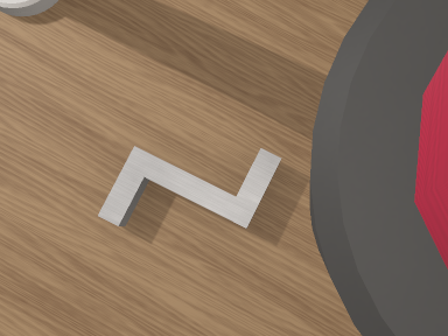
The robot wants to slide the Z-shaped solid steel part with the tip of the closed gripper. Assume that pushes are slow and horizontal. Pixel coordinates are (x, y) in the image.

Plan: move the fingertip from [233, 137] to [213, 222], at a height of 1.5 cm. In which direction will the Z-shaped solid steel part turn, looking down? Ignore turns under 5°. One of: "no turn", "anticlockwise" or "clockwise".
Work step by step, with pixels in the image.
In the image, it goes mostly down.
The center of mass is at [191, 188].
The push's line passes right of the center of mass.
Pushing down, right of the center of mass, turns it clockwise.
Answer: clockwise
